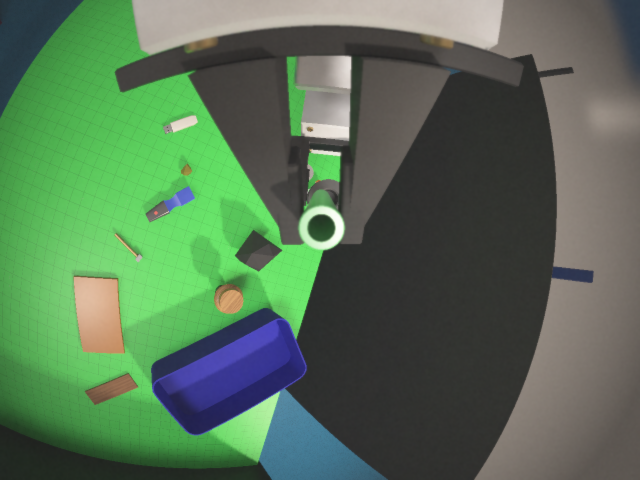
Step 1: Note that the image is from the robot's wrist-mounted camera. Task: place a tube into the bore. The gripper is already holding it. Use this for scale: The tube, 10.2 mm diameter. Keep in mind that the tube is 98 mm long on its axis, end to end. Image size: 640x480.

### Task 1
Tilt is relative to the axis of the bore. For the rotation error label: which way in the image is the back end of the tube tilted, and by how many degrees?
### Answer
Left, 2.2°

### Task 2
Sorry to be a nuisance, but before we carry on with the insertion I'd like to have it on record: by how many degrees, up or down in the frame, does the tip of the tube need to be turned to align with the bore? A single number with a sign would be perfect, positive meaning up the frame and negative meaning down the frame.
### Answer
-5.2°

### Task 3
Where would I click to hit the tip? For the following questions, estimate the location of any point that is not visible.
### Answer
[321, 198]

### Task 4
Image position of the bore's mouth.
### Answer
[328, 199]

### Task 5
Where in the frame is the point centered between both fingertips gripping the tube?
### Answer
[321, 233]

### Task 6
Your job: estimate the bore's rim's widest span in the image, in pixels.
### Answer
19

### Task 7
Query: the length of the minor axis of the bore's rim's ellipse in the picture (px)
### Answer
19

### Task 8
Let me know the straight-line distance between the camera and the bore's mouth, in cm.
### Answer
16.2 cm

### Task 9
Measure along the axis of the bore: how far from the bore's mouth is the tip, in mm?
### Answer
Can't tell exactly from nearly end-on: about 0 to 17 mm. A side view would help.

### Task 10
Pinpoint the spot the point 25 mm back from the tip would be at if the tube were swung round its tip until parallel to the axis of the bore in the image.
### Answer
[323, 196]

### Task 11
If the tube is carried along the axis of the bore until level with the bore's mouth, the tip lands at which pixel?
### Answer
[320, 198]

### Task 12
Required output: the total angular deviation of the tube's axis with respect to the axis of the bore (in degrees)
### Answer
5.7
